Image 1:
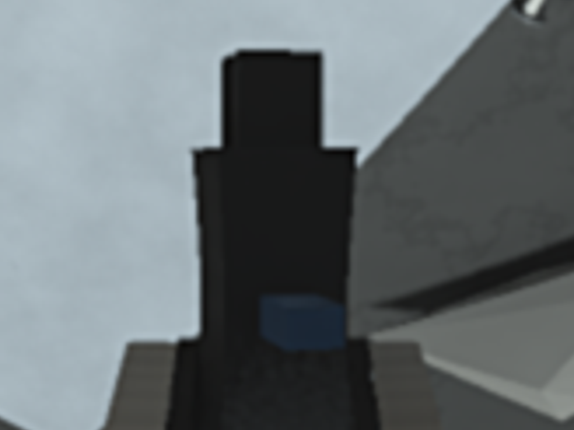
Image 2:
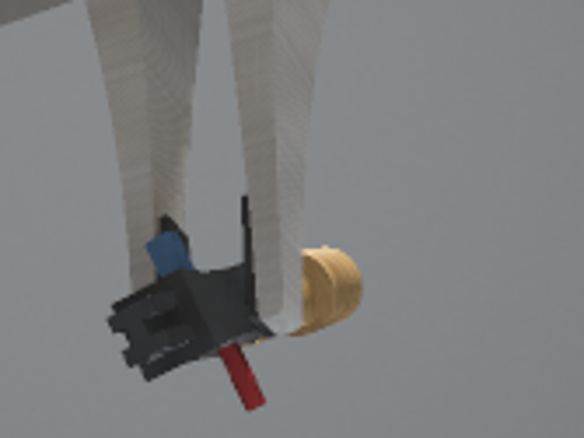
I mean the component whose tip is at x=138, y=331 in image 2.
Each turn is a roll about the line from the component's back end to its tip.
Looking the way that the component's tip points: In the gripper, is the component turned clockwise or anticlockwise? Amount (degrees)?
clockwise, 14°

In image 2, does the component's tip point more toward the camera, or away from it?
toward

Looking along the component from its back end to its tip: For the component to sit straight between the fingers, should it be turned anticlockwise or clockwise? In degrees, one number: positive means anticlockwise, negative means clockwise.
14
